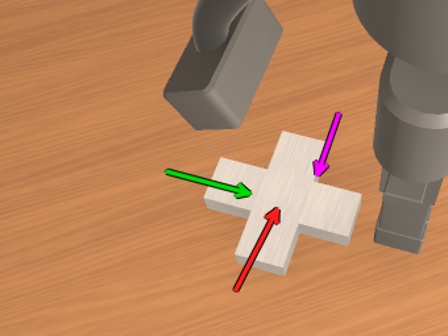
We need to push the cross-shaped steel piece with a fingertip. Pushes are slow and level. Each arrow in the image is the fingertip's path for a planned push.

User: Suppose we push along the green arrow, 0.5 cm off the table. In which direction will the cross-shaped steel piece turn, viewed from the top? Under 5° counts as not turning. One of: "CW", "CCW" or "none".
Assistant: none

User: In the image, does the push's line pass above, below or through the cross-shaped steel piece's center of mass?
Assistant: Through it

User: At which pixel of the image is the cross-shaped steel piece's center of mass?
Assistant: [283, 201]

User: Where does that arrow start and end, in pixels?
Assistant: From [167, 171] to [248, 193]
